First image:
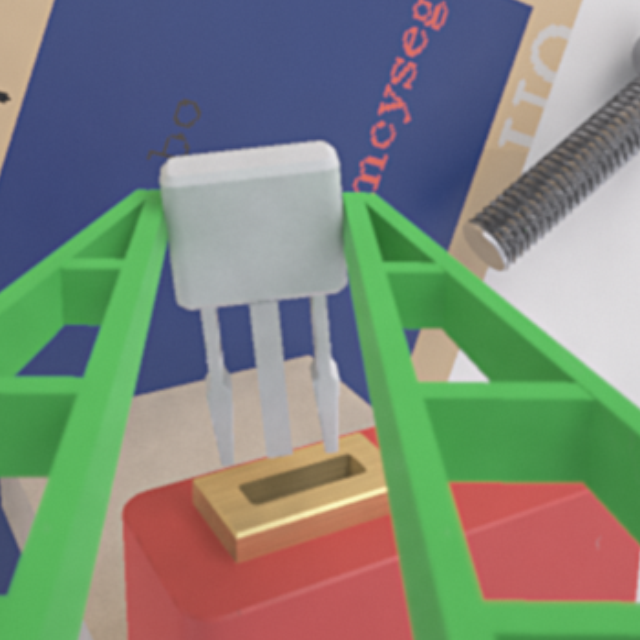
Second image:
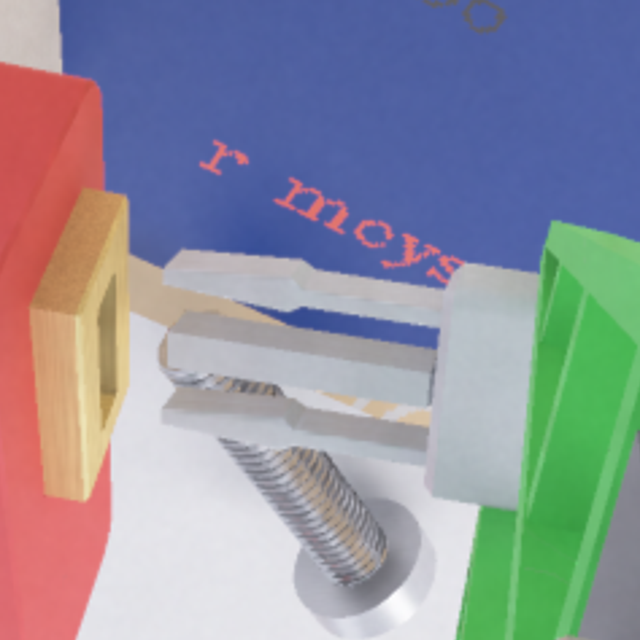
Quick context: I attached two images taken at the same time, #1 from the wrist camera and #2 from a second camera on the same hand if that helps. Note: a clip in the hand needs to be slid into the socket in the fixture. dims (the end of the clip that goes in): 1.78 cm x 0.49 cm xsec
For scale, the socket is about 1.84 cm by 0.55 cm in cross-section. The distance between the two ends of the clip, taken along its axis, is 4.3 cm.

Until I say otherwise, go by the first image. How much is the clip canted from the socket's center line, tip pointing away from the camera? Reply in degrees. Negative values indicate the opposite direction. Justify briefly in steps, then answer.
If it were straight, the clip would be seen about 59° from end-on
It's seen about 51° from end-on
Its tail end leans 59 - 51 = 8° nearer to the camera, so its tip points further from the camera
Final answer: 8

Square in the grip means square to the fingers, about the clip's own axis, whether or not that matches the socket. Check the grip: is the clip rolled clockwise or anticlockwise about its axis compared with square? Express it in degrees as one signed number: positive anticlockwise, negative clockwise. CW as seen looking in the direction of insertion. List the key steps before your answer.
Across its tip, its midline runs from (221, 454) to (336, 440)
Square in the fingers, that would run from (221, 451) to (336, 442)
So it's rolled about 4° anticlockwise
Final answer: 4

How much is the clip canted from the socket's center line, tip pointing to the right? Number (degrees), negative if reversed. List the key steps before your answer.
Tip at (278, 447)
30 mm back along its center line: (258, 255)
If it were straight, that would be at (278, 242)
The difference has a component of 19.2 px to the left
At about 7.73 px/mm, that's 19.2 / 7.73 = 2.5 mm
Its tail end leans asin(2.5 / 30) = 5° that way, so its tip points to the right
Final answer: 5

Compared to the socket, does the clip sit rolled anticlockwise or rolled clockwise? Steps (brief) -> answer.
Across its tip, its midline runs from (221, 454) to (336, 440)
Matched to the socket, that would run from (226, 468) to (328, 426)
So it's rolled about 23° clockwise
Final answer: Clockwise
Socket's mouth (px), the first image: (303, 478)
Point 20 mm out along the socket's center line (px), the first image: (304, 347)
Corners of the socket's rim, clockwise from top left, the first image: (236, 485), (349, 452), (369, 471), (253, 506)
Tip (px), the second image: (171, 337)
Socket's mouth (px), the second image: (108, 354)
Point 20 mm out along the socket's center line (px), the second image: (320, 393)
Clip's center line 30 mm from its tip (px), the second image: (492, 388)
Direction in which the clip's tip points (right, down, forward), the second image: [-0.99, -0.15, 0.05]
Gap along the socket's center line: 5.7 mm
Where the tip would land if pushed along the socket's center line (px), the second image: (108, 325)
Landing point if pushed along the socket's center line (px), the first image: (278, 484)
